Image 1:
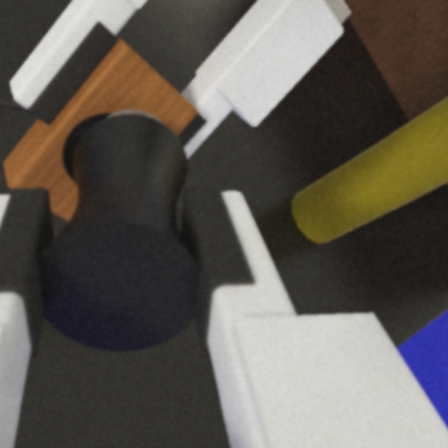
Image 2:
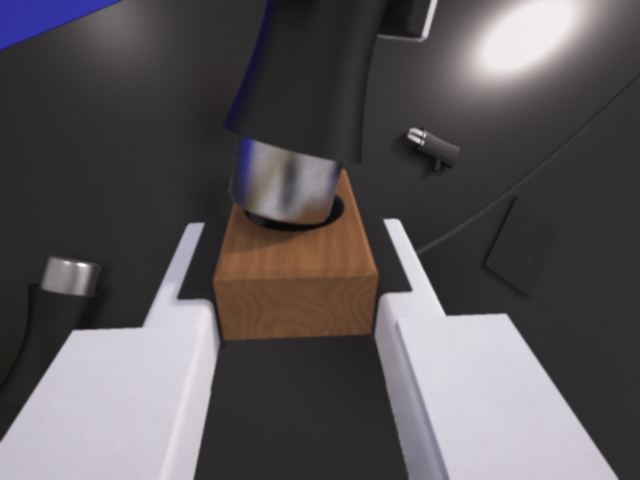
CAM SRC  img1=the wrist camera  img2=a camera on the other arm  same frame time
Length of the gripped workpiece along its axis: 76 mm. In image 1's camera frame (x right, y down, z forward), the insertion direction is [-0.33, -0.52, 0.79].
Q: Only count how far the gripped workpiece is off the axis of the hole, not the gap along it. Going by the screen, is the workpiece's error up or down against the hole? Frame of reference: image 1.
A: The error is up on the screen.

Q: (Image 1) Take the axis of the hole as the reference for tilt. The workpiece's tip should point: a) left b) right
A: a

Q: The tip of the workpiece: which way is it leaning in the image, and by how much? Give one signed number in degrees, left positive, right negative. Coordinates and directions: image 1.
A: -20°

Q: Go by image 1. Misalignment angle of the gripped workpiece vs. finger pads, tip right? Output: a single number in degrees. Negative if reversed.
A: +5

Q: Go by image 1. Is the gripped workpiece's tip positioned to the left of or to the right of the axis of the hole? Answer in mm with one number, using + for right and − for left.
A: +9

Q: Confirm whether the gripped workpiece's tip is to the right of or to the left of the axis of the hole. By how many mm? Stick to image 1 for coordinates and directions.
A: right, 9 mm
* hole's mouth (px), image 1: [104, 153]
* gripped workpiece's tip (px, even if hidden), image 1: [133, 146]
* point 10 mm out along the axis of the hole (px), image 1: [112, 166]
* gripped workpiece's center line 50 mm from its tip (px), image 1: [124, 226]
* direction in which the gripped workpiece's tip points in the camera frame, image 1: [0.00, -0.53, 0.85]
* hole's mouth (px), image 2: [294, 205]
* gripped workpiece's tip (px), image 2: [279, 206]
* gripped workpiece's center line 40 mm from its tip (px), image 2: [316, 46]
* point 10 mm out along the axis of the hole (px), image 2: [293, 173]
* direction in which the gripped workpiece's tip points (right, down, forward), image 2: [-0.26, 0.91, 0.32]
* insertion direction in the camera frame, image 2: [-0.02, 0.84, 0.55]
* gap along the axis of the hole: 5 mm
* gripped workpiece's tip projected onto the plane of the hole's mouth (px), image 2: [279, 220]
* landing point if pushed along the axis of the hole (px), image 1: [129, 141]

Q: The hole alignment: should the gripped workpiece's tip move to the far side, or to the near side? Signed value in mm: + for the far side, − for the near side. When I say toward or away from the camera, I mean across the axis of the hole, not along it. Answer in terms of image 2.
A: +9

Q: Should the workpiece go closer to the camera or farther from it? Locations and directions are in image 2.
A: Farther

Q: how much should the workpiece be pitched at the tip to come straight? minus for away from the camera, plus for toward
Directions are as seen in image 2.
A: -13°
